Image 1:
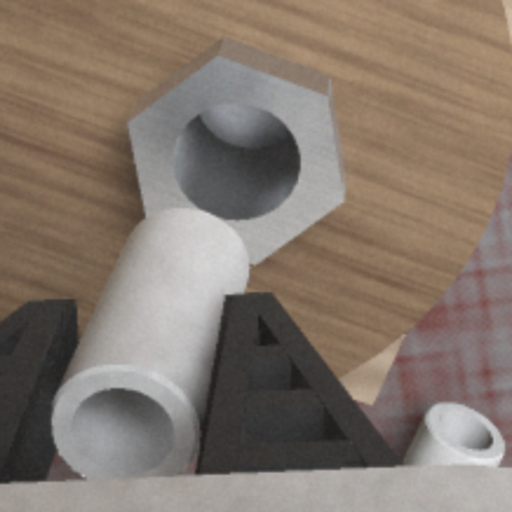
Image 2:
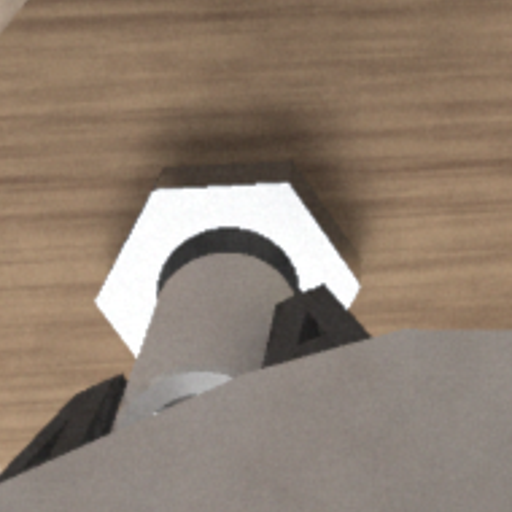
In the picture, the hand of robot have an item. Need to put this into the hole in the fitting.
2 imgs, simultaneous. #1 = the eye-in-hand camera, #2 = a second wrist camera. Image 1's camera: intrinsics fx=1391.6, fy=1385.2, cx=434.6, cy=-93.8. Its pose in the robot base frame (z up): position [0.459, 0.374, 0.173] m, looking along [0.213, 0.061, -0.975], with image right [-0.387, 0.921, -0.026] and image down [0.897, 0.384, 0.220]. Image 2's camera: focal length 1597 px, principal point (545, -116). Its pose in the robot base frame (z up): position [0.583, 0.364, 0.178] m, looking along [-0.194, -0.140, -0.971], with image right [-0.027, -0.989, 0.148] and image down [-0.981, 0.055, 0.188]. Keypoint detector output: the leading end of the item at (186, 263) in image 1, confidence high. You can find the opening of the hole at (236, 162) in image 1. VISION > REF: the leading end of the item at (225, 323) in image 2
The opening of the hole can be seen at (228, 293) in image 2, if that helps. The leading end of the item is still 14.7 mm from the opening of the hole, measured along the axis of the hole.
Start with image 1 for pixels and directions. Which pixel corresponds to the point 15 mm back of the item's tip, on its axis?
(148, 365)
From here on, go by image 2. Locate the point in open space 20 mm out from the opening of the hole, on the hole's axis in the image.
(198, 408)
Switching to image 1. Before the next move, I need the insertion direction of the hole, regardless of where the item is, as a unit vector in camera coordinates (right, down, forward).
[-0.04, -0.25, 0.97]
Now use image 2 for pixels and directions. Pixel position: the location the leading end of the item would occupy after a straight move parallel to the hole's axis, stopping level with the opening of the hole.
(245, 247)
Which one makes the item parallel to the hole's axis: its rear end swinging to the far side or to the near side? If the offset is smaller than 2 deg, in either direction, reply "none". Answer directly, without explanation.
far side
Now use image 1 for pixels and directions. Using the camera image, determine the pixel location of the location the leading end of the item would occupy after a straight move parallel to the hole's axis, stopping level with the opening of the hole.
(205, 192)
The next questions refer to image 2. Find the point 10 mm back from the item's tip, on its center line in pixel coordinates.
(215, 373)
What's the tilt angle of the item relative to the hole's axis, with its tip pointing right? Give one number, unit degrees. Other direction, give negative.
-1
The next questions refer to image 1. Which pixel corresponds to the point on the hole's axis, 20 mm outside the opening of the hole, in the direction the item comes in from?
(214, 259)
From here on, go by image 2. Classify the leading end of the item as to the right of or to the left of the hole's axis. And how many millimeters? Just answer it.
0 mm
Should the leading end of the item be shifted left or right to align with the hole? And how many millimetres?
0 mm
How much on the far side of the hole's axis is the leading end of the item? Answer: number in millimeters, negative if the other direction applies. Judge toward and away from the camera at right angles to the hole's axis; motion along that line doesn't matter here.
-5
